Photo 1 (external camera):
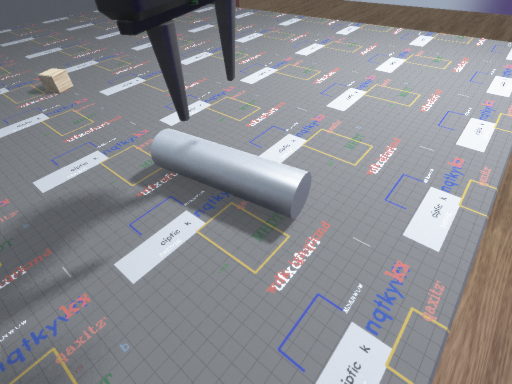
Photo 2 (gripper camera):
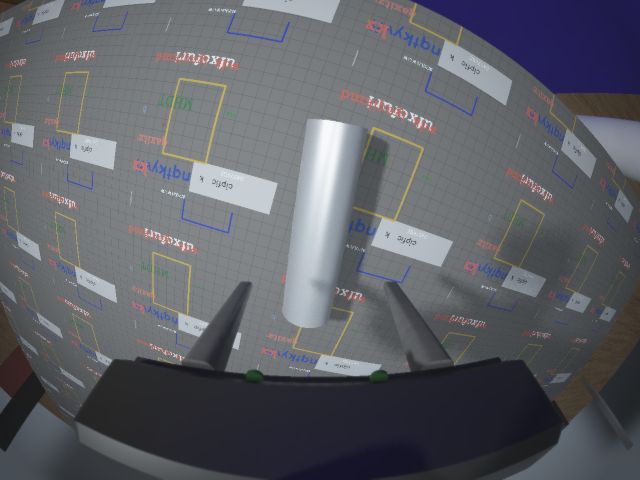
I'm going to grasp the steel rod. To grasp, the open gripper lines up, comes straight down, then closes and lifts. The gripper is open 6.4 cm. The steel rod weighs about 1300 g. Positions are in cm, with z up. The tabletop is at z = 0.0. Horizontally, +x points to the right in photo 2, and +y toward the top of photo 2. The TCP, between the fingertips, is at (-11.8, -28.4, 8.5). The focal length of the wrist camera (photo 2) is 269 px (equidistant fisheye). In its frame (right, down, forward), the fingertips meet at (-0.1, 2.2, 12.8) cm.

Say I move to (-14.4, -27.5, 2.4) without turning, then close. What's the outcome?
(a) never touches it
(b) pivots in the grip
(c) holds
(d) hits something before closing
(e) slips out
d

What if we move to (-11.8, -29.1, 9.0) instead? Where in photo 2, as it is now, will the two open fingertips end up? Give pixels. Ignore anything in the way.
(252, 302) and (384, 302)

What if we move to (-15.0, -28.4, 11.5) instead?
(168, 318) and (317, 327)

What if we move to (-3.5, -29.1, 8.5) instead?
(417, 295) and (511, 288)

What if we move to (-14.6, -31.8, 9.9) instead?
(205, 350) and (324, 357)

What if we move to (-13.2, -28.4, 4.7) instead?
(244, 252) and (347, 252)

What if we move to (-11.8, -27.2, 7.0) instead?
(256, 251) and (379, 251)

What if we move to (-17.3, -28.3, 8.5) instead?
(157, 279) and (269, 284)

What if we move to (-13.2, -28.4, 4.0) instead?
(247, 248) and (347, 248)
